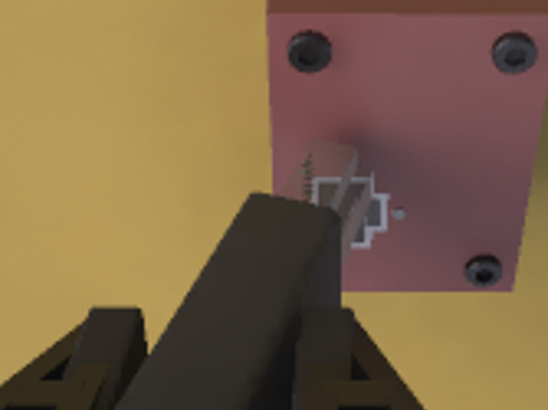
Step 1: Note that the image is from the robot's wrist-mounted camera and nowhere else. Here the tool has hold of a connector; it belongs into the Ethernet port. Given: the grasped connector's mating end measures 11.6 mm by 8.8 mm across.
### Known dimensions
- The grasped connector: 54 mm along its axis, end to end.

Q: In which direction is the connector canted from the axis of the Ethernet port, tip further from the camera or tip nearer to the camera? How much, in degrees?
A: further, 0.6°

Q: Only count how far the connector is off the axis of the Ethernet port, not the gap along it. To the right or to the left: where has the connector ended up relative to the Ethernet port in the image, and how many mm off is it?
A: To the left, 0.8 mm

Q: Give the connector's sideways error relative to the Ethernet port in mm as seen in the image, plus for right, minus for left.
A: -0.8 mm

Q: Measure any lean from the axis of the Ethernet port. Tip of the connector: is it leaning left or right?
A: Right.

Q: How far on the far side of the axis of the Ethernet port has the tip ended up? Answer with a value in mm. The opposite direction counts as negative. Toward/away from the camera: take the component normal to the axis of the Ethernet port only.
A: -11.4

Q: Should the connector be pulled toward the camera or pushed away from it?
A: pushed

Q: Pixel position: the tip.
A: [335, 174]

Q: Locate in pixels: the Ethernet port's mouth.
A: [342, 212]

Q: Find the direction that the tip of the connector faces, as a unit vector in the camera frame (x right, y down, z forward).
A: [0.30, -0.50, 0.81]

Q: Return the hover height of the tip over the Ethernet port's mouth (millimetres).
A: 4.5 mm

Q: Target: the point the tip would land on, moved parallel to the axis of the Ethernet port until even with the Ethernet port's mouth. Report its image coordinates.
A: [335, 153]
